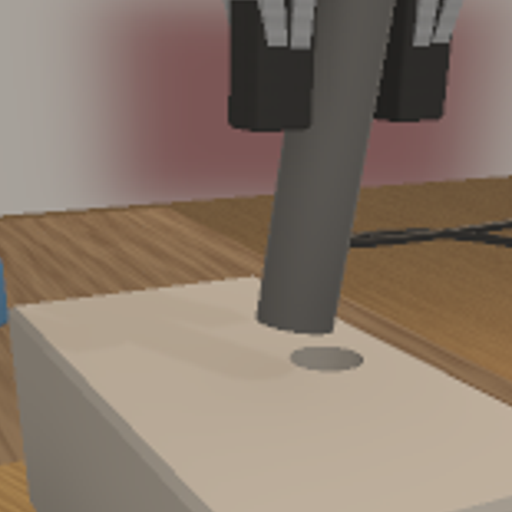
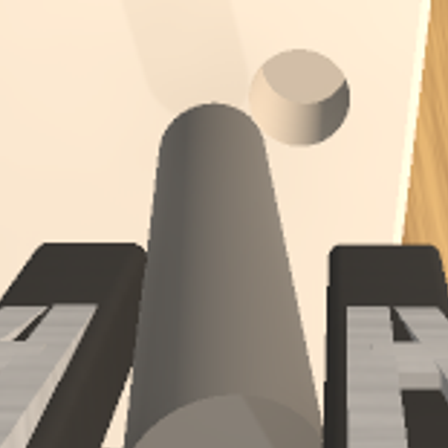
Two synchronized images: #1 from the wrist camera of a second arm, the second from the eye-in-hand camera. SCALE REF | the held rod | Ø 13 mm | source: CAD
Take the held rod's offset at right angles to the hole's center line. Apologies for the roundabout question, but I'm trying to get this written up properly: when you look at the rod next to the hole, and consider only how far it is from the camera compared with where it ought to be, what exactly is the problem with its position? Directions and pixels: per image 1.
It's too close to the camera
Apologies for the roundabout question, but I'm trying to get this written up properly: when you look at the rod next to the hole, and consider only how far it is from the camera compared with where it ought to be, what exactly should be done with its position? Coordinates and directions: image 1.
Move it farther from the camera
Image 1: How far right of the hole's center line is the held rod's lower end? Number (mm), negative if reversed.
-5.7
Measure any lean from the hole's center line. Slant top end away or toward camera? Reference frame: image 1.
toward
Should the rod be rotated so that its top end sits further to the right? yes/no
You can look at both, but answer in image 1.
no
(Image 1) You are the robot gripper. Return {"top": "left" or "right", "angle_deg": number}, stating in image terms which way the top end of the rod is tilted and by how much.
{"top": "right", "angle_deg": 7}
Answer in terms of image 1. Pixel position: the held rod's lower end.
(294,324)
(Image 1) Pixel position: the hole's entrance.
(326,358)
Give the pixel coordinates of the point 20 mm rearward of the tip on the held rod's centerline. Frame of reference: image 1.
(315,198)
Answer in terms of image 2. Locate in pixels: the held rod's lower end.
(212,153)
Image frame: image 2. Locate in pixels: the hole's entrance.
(299,98)
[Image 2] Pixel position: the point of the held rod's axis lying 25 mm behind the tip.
(216,249)
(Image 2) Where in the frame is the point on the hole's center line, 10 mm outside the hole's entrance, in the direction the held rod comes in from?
(295,123)
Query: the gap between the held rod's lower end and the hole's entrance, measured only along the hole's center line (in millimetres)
9.1
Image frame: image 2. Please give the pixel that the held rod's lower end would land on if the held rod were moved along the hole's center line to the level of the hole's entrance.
(222,128)
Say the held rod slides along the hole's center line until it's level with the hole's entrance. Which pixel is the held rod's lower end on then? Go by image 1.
(292,376)
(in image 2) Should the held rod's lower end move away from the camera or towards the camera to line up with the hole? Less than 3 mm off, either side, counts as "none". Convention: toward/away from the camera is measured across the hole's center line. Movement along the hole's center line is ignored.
Towards
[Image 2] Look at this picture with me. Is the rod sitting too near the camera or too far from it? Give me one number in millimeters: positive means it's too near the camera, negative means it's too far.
-6.8 mm
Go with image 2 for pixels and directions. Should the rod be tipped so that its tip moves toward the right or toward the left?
Its tip should move toward the right.
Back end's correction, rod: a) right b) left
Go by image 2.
b
